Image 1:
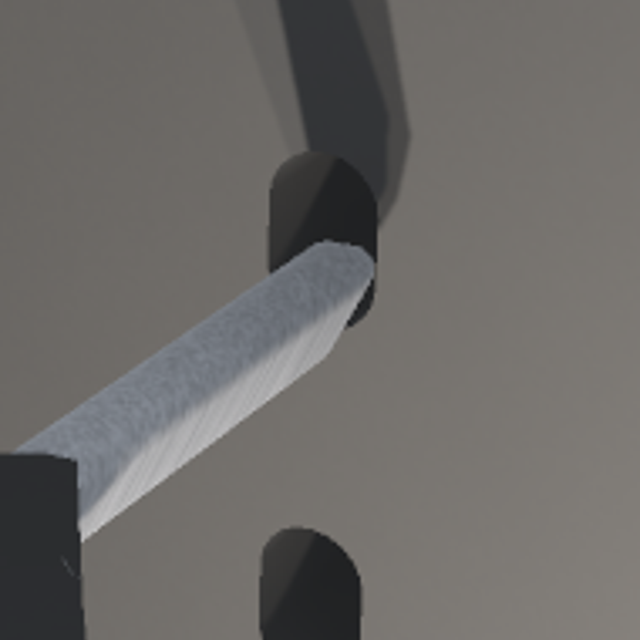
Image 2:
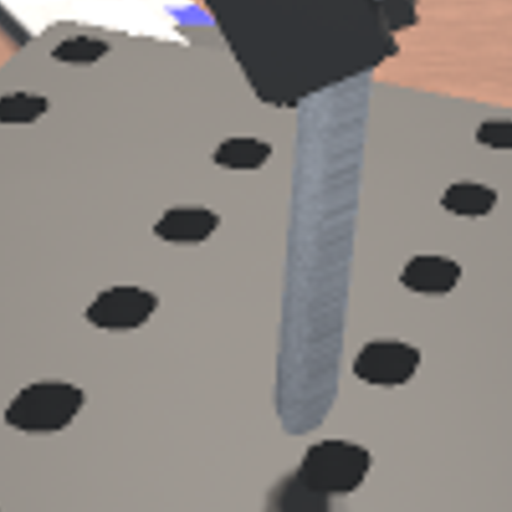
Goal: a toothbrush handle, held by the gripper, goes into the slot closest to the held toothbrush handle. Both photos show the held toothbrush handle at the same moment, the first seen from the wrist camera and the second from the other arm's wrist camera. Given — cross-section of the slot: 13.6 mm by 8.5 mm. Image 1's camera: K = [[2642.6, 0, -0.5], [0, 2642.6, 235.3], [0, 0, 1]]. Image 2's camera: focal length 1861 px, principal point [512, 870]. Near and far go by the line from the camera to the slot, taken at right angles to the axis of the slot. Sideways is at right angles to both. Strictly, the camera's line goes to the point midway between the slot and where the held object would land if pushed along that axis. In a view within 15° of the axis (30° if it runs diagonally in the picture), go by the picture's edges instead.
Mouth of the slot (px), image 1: [322, 241]
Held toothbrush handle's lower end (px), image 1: [346, 281]
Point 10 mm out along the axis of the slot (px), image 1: [254, 294]
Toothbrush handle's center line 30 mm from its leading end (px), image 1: [104, 456]
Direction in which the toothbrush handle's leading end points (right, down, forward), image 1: [0.58, -0.34, 0.74]
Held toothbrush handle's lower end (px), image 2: [303, 425]
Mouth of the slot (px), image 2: [334, 466]
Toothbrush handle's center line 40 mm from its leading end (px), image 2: [333, 115]
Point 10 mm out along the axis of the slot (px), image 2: [339, 397]
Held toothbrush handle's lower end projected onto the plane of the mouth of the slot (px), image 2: [301, 459]
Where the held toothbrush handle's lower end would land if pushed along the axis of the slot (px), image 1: [378, 255]
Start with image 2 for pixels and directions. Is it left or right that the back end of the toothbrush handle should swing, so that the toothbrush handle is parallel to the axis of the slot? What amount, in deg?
Left, 2 degrees
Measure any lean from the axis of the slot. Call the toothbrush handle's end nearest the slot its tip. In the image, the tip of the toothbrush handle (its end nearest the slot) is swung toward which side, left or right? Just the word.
left
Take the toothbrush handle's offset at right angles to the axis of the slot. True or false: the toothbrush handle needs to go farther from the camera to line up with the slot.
False
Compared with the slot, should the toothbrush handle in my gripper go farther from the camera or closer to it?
It should go closer to the camera.
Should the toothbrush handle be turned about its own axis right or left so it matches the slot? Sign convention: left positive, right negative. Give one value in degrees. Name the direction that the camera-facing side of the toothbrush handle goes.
-25
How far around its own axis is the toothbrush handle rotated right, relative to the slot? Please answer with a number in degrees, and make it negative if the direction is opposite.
-25
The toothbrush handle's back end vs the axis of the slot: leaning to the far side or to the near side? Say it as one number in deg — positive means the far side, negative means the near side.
-1
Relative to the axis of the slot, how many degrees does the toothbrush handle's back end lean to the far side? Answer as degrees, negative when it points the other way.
-1
